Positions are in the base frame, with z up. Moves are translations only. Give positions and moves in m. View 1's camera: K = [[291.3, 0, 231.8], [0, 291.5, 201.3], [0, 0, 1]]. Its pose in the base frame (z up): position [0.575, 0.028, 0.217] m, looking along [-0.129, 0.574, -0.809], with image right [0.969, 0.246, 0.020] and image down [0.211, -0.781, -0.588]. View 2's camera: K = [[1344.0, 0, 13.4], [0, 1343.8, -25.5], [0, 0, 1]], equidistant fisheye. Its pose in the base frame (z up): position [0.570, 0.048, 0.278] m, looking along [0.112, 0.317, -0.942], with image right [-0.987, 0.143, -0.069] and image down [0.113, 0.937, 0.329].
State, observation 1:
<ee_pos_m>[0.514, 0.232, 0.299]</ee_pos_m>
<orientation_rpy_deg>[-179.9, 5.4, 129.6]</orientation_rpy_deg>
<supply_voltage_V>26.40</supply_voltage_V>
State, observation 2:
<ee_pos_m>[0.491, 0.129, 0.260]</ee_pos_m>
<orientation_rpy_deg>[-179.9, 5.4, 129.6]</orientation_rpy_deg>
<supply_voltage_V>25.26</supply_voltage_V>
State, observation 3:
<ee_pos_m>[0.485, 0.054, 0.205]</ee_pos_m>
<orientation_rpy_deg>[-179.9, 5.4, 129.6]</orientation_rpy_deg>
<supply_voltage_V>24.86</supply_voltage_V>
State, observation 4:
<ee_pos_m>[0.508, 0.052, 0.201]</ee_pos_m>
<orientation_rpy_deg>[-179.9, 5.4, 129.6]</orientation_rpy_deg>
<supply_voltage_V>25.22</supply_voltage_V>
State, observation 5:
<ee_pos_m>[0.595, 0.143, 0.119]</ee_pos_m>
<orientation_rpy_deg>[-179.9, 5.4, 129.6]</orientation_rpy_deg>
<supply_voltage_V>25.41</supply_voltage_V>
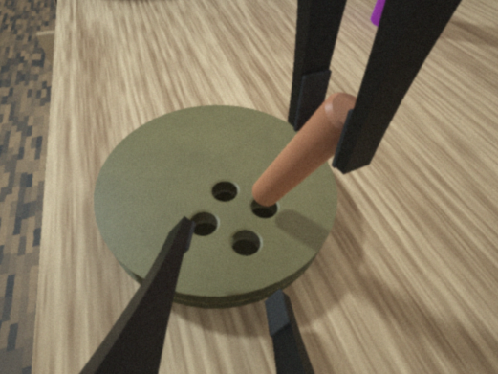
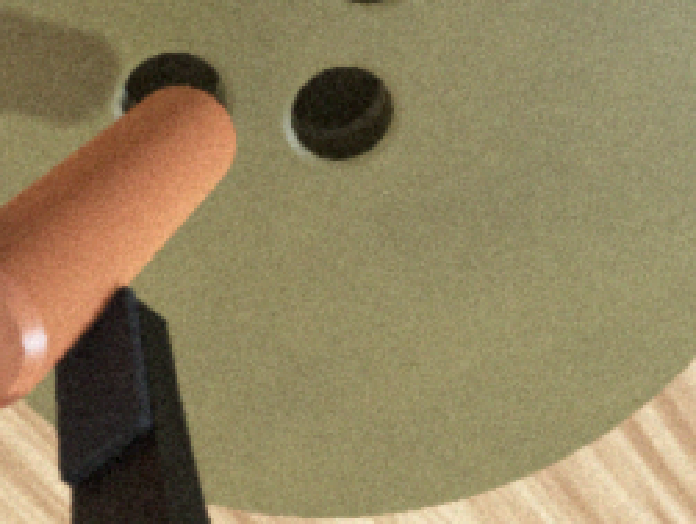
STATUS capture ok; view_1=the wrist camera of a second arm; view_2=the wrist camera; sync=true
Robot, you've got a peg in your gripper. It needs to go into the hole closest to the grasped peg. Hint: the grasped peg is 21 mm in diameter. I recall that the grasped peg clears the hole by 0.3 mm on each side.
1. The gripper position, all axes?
[0.595, 0.143, 0.119]

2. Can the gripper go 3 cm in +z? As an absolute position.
[0.595, 0.143, 0.149]

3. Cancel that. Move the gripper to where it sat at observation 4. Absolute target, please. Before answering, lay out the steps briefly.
Now at [0.595, 0.143, 0.119]
Move by [-0.087, -0.091, 0.082]
x: 0.595 - 0.087 = 0.508
y: 0.143 - 0.091 = 0.052
z: 0.119 + 0.082 = 0.201
So: [0.508, 0.052, 0.201]

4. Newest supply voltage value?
25.41 V
